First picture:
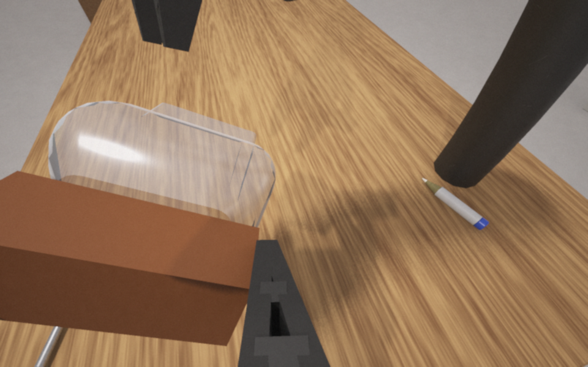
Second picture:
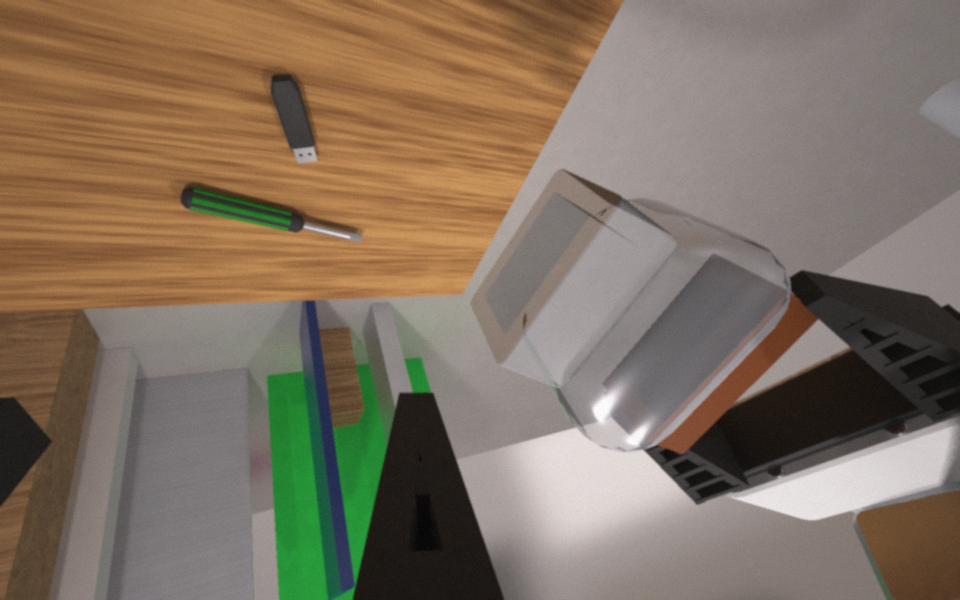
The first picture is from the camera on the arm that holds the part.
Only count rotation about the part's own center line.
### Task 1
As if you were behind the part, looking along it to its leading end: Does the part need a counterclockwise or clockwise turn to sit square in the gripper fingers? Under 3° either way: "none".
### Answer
counterclockwise

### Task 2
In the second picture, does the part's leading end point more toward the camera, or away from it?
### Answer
toward

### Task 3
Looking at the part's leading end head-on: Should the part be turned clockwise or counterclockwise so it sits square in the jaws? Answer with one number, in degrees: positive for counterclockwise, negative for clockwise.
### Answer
-19

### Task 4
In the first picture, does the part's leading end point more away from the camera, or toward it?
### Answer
away
